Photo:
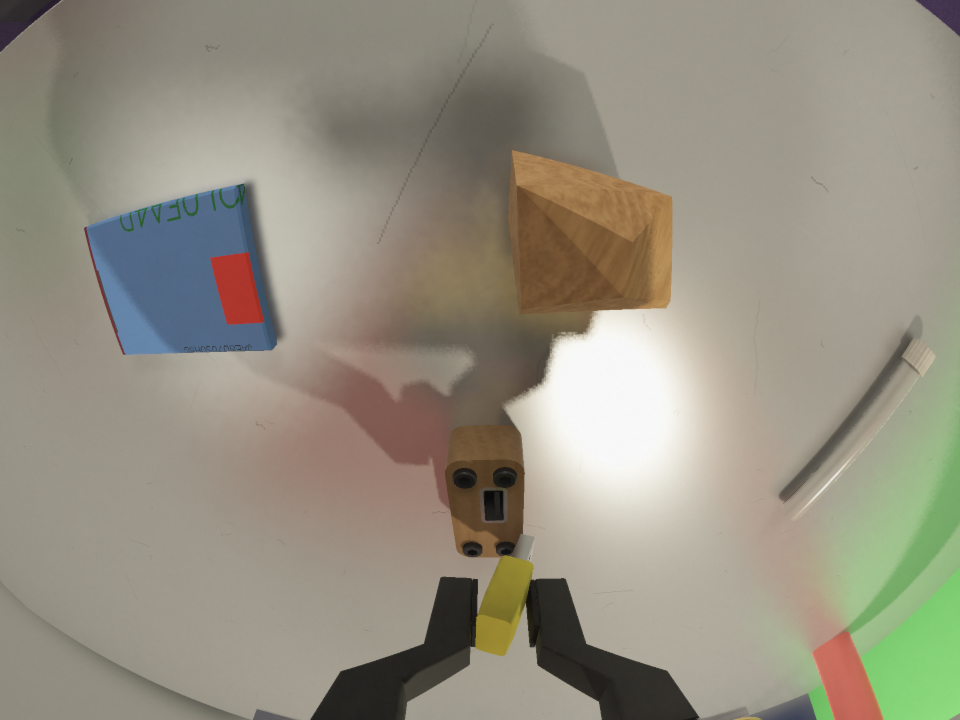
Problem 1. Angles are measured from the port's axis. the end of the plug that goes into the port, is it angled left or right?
right

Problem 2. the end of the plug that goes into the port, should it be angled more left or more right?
left

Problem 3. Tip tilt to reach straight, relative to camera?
13° toward the camera.

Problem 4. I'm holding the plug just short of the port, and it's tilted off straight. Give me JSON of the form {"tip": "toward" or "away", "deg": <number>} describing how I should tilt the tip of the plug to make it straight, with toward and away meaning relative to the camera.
{"tip": "toward", "deg": 13}

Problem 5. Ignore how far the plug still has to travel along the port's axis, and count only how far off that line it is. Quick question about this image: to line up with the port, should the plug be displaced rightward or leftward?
It should be displaced leftward.

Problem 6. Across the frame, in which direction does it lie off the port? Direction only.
right

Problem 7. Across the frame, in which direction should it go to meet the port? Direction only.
left

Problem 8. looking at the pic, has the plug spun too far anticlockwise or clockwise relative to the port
clockwise

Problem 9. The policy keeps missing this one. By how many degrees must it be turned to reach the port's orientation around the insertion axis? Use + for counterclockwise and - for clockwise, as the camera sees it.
4°

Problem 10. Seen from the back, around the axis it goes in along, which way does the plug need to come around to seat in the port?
Counterclockwise

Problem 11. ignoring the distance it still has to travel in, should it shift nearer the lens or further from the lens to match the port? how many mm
nearer the lens, 16.6 mm

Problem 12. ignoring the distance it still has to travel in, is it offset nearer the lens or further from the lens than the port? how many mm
further from the lens, 16.6 mm
